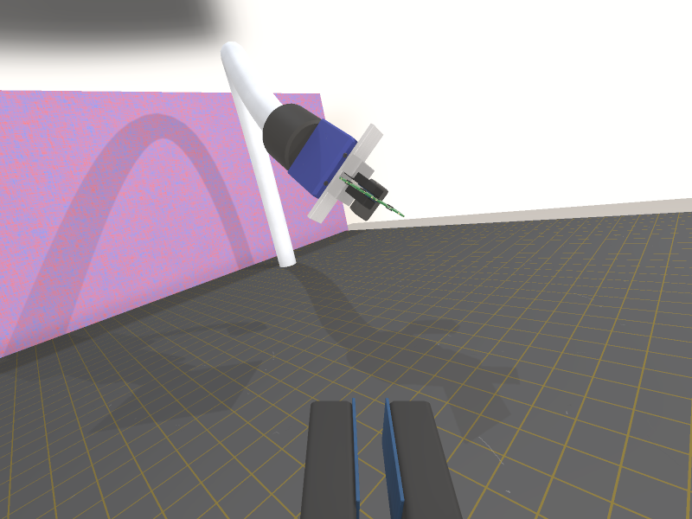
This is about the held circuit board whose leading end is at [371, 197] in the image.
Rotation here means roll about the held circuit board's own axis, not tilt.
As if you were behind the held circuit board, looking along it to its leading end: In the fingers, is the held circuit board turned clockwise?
yes
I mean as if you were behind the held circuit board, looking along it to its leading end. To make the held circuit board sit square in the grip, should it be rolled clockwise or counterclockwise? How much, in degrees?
5 degrees counterclockwise
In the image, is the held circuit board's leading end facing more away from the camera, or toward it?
toward
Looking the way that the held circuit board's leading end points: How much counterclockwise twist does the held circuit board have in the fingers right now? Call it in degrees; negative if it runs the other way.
-5
